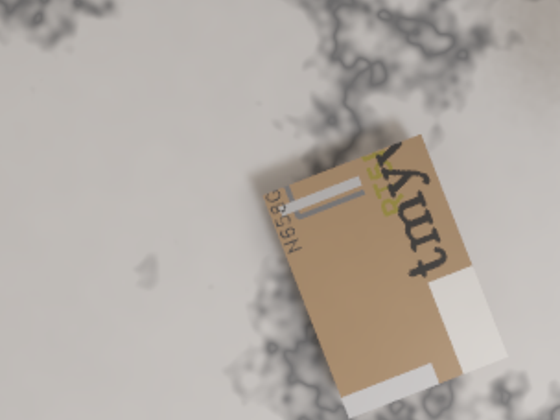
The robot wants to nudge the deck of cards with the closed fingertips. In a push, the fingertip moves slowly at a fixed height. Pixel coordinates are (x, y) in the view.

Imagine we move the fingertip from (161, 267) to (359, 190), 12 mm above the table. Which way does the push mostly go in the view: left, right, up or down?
right

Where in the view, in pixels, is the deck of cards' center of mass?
(384, 275)

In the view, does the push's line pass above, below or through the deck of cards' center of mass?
Above it

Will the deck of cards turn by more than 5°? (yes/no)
yes
